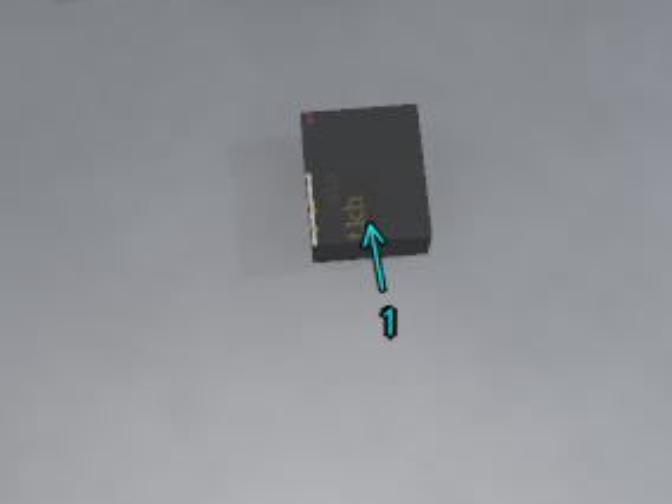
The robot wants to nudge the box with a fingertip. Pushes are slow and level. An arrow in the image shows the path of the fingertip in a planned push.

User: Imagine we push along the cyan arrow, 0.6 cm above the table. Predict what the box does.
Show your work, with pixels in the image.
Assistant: The push goes from (382, 289) to (370, 225).
In the image, it goes mostly up.
The center of mass is at (364, 183). Projected to the push's height, it's at (364, 188).
The push's line passes through the center of mass.
Pushing up, through the center of mass, slides it with almost no turn.
Answer: It slides along with almost no turn.
